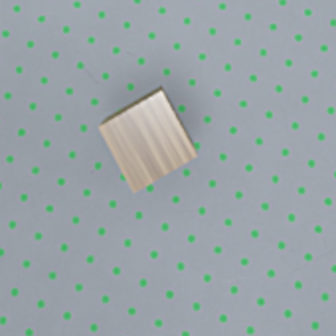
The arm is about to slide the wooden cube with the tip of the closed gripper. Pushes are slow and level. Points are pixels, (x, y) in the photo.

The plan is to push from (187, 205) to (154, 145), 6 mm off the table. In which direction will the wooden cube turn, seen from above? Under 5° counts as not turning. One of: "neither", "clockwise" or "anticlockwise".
neither
